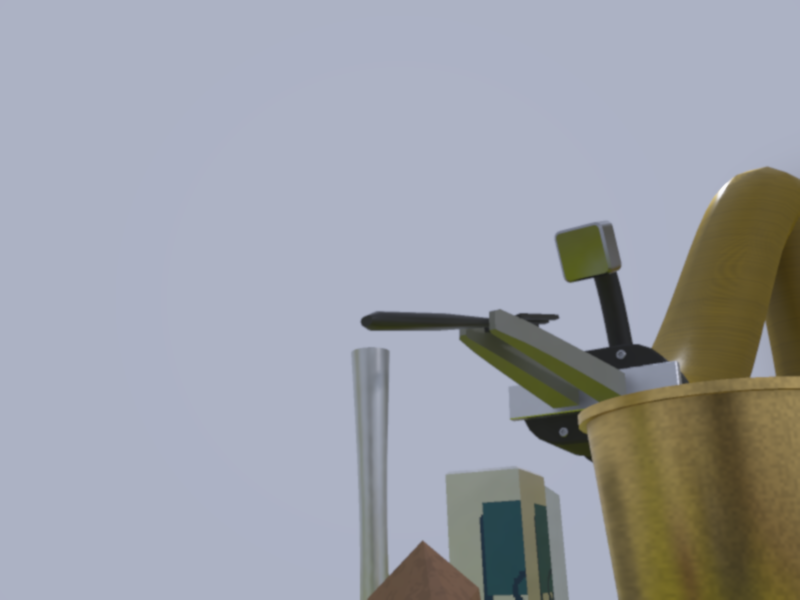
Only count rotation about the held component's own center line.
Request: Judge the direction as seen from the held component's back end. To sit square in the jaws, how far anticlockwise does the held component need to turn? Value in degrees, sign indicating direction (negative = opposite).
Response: 10
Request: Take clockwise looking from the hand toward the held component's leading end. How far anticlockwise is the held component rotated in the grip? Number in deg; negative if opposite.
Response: -10
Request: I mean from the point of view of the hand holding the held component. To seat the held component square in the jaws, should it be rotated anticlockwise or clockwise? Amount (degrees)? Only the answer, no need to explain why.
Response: 10° anticlockwise
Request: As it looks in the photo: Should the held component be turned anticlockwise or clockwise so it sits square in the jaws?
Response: clockwise
